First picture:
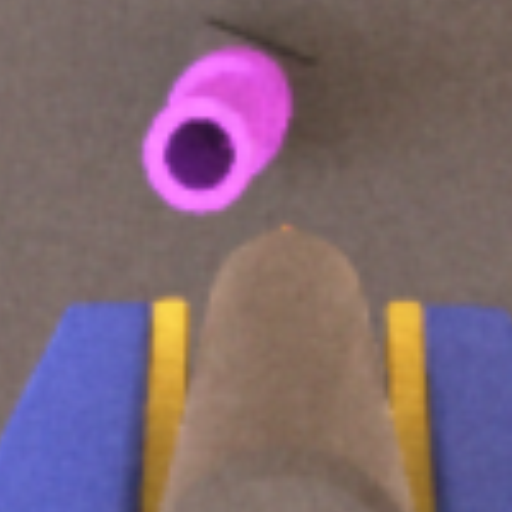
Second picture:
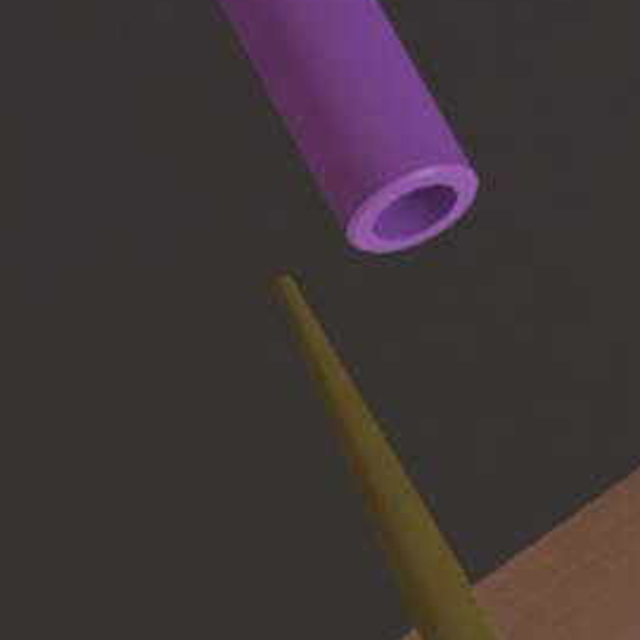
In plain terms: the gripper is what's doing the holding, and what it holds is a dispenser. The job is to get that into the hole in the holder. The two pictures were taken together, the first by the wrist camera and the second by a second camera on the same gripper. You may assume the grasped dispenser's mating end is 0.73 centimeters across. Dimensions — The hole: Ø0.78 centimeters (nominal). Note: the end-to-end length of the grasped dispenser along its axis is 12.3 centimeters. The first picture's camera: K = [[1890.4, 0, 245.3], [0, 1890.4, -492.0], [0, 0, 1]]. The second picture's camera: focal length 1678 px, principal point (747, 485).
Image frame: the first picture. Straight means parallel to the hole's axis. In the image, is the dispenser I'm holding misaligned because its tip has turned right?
No

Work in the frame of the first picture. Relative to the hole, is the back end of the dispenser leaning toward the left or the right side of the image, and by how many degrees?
Toward the right side, 2 degrees

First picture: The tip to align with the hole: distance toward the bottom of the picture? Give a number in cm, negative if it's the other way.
-0.8

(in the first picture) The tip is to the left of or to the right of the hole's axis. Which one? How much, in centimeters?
Right, 1.0 cm

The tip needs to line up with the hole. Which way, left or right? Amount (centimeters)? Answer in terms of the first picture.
Left, 1.0 cm
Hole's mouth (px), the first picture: (199, 154)
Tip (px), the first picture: (287, 231)
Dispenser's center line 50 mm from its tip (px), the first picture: (287, 315)
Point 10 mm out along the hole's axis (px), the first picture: (192, 163)
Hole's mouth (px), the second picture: (415, 212)
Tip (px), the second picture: (282, 280)
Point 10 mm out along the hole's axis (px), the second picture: (469, 310)
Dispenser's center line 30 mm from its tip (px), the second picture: (440, 599)
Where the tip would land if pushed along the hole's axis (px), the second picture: (277, 270)
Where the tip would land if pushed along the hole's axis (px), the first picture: (287, 230)
